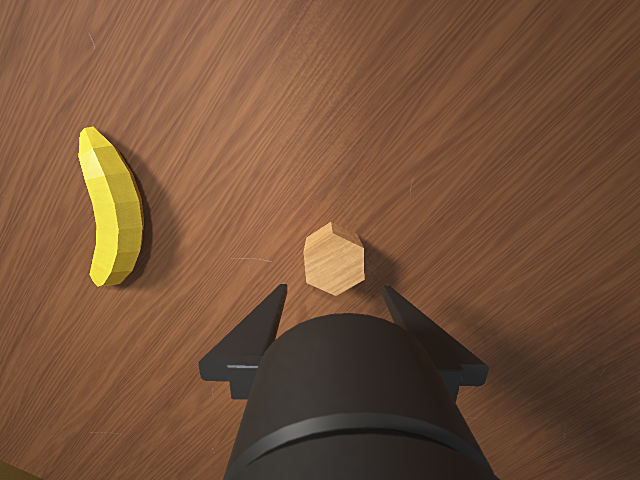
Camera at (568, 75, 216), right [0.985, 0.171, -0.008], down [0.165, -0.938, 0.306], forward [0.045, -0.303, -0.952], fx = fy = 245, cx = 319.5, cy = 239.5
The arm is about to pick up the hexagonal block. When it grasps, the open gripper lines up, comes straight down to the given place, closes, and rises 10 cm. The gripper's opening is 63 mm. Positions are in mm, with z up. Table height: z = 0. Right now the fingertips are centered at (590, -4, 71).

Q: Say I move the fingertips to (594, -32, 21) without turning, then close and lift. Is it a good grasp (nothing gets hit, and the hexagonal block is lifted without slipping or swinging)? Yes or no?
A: No

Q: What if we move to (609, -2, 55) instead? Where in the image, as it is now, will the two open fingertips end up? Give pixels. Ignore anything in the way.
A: (316, 279) and (403, 280)

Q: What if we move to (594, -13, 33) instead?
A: (296, 276) and (372, 277)

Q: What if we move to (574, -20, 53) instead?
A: (266, 292) and (349, 294)

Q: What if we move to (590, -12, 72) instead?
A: (285, 300) and (379, 302)
